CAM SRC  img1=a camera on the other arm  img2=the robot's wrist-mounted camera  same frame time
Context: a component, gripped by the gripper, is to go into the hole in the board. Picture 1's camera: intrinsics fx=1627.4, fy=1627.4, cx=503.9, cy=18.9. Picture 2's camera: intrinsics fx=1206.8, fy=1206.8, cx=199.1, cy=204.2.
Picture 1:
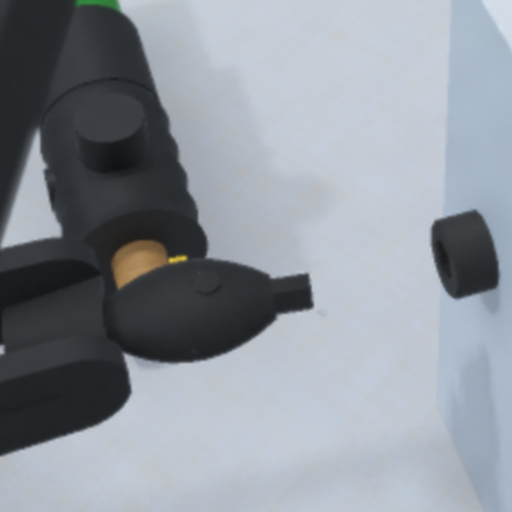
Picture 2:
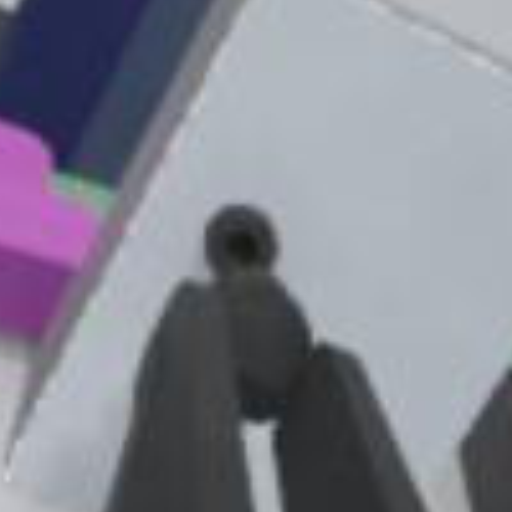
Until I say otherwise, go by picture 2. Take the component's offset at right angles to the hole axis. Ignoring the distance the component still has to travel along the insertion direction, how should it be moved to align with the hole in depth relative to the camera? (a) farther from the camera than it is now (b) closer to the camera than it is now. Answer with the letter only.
a
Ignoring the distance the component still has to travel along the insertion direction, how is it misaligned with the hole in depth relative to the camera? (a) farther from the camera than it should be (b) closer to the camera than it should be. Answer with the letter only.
b
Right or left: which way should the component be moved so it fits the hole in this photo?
left
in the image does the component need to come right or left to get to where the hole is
left
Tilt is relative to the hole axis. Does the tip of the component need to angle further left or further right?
Further left
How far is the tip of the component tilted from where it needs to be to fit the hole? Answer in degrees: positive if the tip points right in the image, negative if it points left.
+7.2°
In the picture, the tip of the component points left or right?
right
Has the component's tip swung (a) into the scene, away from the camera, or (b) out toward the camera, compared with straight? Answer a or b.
a
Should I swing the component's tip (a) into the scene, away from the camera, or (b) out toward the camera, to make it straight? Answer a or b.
b
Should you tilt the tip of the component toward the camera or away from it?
toward
